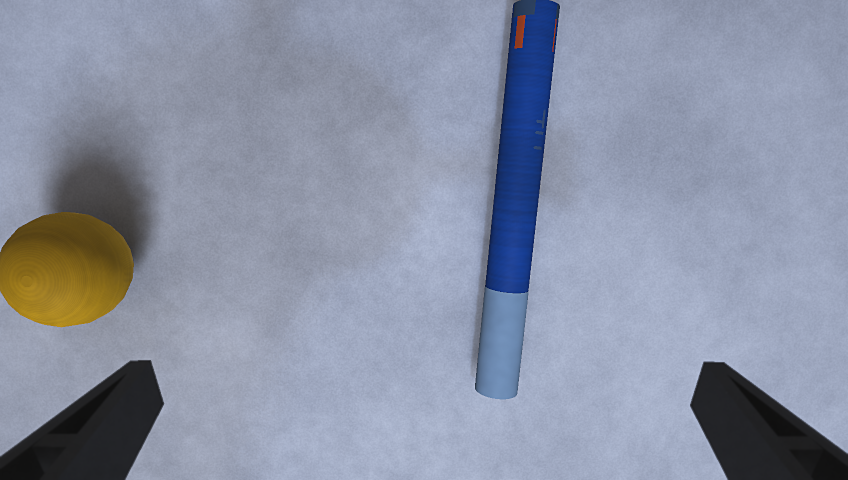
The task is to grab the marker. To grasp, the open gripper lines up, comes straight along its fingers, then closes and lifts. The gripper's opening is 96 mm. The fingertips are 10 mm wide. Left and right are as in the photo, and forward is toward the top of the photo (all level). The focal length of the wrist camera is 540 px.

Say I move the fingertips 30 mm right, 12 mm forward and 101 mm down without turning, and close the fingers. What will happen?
It's held firmly, and lifts cleanly.
